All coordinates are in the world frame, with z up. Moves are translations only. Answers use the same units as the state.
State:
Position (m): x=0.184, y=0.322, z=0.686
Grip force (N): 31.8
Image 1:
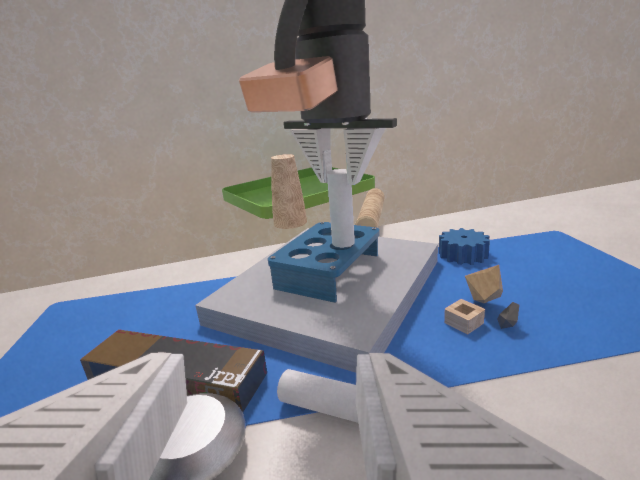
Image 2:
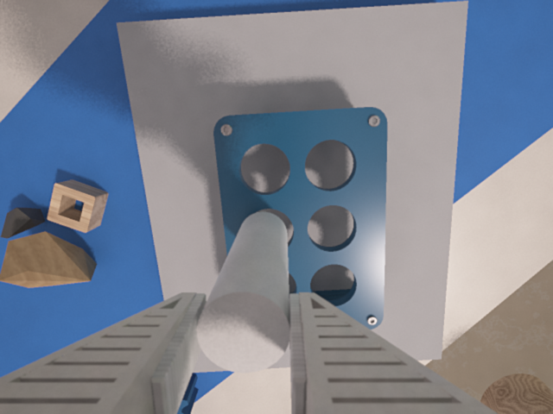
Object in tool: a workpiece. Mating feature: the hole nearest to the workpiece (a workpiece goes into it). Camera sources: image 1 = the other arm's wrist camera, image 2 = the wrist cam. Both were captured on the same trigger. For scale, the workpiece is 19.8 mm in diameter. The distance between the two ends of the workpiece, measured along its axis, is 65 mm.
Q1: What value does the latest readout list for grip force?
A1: 31.8 N
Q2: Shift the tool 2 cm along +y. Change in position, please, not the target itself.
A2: x=0.000, y=0.020, z=0.000
